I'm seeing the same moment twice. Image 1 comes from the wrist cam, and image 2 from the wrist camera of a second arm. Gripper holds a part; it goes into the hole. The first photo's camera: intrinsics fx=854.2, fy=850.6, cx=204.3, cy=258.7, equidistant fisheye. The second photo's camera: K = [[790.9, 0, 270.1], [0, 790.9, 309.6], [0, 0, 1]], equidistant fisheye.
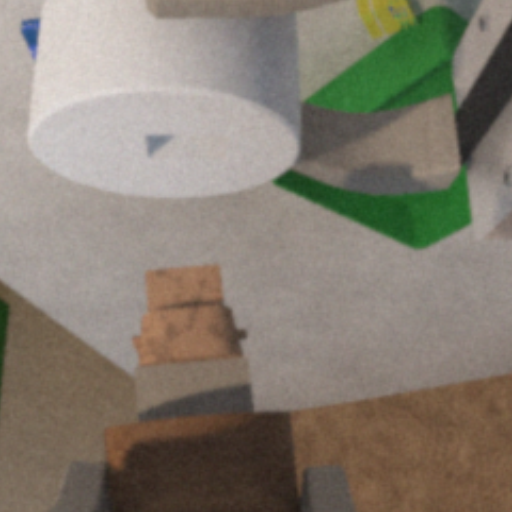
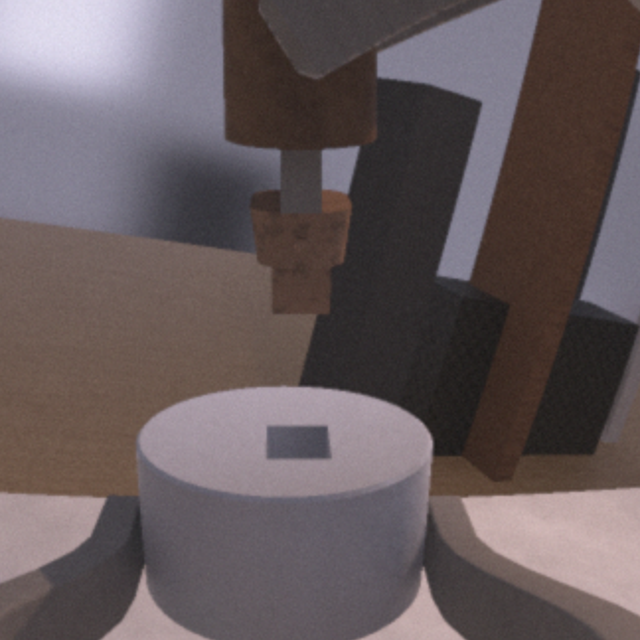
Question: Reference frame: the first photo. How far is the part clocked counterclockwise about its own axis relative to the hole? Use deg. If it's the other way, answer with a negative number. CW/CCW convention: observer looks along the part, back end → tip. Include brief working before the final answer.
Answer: Across its tip, its midline runs from [148, 276] to [217, 270]
Matched to the hole, that would run from [148, 276] to [217, 270]
So it's rolled about 0°
Answer: 0
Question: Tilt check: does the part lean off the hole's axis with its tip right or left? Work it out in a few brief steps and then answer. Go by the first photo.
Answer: Tip at [182, 273]
30 mm back along its center line: [196, 422]
If it were straight, that would be at [179, 423]
The difference has a component of 17.7 px right
At about 5.21 px/mm, that's 17.7 / 5.21 = 3.4 mm
Its back end leans asin(3.4 / 30) = 7° that way, so its tip points left
Answer: Left
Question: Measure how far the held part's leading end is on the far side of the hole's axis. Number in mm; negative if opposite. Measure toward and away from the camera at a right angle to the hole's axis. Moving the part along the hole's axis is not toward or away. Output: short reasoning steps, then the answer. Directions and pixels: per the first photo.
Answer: The first photo: tip at [182, 273], hole at [186, 147]
The second photo: tip at [300, 300], hole at [297, 441]
Let g be the gap along the axis, d the offset away from the first photo's camera, and s the offset to the right in the first photo
s ≈ 0.0 mm
In the first photo it looks 25.1 mm out along the axis: 0.92 g + 0.4 d = 25.1
In the second photo it looks 0.2 mm across the axis (right is positive): -1.0 d - 0.01 s = 0.2
Solving: g = 27.4 mm, d = -0.2 mm
Answer: -0.2
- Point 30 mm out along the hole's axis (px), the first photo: [182, 285]
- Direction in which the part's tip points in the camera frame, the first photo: [-0.09, -0.96, 0.27]
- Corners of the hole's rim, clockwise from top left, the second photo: [267, 425], [327, 425], [332, 459], [265, 459]
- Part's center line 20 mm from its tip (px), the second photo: [300, 191]
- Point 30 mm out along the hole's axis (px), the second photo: [298, 287]
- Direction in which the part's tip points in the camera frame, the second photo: [0.01, 0.94, 0.34]
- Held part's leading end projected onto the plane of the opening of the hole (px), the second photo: [299, 441]
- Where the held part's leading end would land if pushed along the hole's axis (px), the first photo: [186, 146]
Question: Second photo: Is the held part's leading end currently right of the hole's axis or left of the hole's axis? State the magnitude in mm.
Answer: 0.2 mm right
